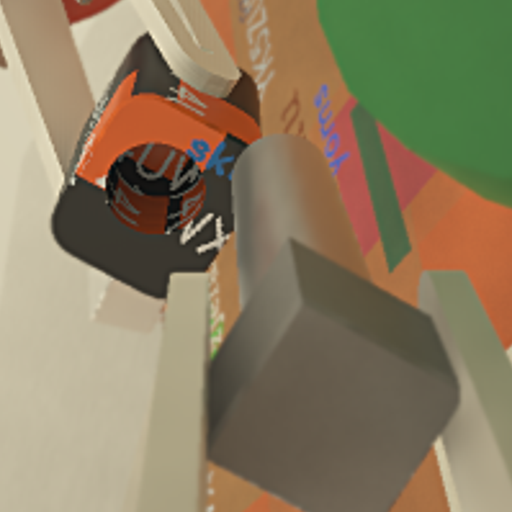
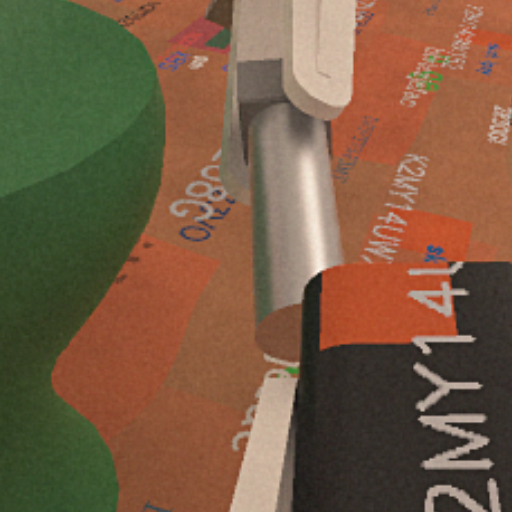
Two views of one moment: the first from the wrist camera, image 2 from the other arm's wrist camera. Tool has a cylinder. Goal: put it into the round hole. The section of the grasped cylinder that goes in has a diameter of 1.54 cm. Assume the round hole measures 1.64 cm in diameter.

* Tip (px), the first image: (282, 182)
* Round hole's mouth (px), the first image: (155, 189)
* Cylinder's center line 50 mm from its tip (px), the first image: (321, 364)
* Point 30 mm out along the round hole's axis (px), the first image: (137, 298)
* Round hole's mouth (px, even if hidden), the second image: (410, 320)
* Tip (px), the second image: (304, 333)
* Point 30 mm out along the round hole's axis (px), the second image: (398, 171)
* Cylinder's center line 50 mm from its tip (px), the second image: (285, 122)
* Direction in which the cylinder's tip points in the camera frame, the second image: [0.13, 0.64, -0.76]
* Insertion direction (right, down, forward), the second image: [0.02, 0.61, -0.79]
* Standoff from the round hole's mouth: 8.8 mm
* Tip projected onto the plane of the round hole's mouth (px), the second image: (302, 383)
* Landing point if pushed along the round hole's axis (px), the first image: (279, 156)

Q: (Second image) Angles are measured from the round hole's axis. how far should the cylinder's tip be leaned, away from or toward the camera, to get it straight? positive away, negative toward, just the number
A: -2°

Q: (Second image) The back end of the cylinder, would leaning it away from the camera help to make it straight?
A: Yes

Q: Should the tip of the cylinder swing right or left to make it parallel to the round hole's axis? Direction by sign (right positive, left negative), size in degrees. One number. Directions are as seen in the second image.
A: -6

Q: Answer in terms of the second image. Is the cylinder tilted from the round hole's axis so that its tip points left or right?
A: Right

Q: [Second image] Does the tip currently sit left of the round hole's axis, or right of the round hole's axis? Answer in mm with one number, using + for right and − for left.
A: -15.3

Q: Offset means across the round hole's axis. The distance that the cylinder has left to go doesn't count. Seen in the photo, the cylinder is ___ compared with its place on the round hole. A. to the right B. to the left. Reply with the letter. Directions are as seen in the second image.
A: B

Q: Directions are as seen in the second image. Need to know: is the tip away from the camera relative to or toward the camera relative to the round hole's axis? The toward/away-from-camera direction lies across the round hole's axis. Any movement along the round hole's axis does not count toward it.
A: Away

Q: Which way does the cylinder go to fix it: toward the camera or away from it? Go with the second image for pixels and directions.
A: Toward the camera, 14.1 mm.
